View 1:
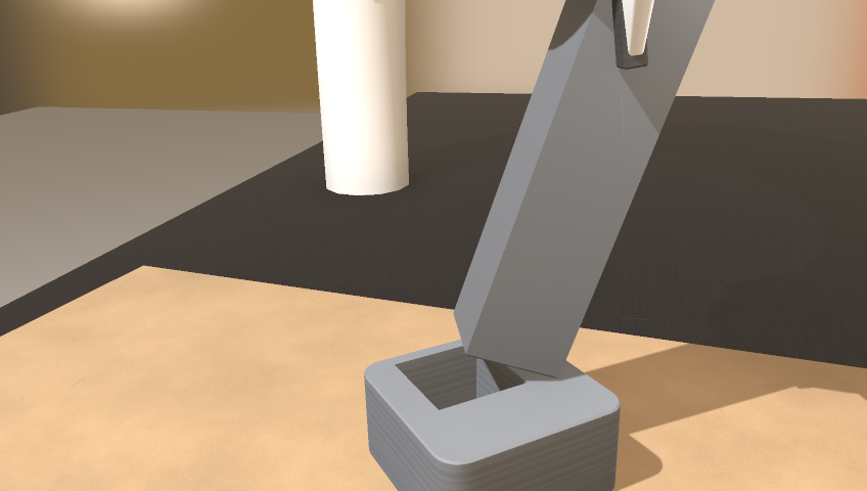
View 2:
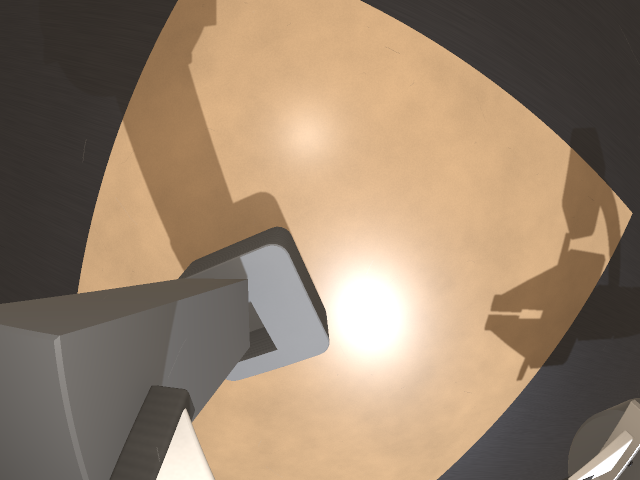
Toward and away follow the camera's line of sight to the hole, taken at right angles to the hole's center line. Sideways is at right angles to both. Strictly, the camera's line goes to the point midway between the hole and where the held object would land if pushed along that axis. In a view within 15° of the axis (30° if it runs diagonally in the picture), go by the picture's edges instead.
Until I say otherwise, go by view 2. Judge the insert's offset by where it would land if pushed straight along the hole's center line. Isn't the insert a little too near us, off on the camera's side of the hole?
Yes

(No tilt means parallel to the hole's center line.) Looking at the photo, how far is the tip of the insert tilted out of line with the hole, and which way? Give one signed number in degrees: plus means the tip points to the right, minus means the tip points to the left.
10°

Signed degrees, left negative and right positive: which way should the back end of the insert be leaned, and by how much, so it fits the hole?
+10°

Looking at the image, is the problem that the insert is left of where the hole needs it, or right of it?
It's left of it.

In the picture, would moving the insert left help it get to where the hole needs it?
No

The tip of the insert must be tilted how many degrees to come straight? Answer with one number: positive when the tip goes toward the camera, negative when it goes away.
+17°

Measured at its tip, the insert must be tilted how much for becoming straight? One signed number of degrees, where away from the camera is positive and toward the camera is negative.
-17°

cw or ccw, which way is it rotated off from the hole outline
cw
